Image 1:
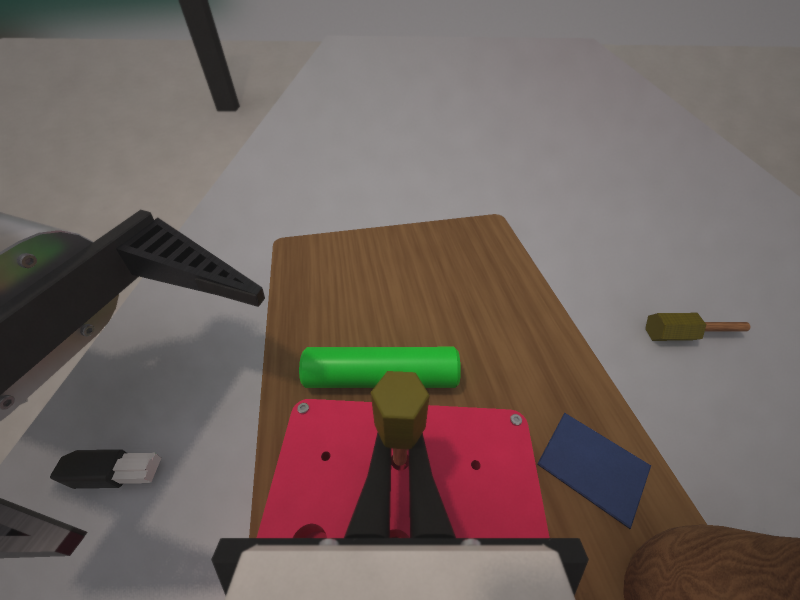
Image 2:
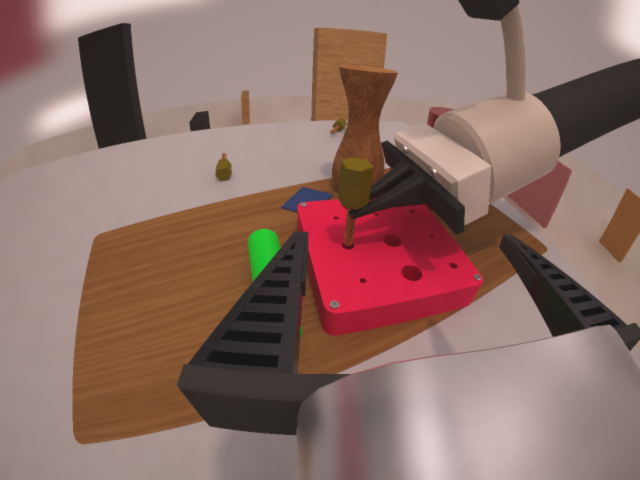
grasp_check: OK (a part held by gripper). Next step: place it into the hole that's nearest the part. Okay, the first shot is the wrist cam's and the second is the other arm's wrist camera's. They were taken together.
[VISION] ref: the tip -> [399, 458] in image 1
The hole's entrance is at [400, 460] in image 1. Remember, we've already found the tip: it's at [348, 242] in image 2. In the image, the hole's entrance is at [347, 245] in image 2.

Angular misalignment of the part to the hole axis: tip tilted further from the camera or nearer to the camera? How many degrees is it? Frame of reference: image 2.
0°
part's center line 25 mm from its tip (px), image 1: [399, 434]
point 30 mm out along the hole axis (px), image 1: [400, 432]
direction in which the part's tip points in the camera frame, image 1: [0.00, 0.68, 0.73]
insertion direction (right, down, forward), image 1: [0.00, 0.68, 0.73]
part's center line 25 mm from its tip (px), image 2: [351, 211]
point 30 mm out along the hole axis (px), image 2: [352, 208]
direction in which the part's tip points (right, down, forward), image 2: [-0.04, 0.78, 0.62]
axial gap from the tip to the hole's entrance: 2.3 mm
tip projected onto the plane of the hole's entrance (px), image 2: [347, 245]
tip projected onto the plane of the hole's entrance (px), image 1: [399, 460]
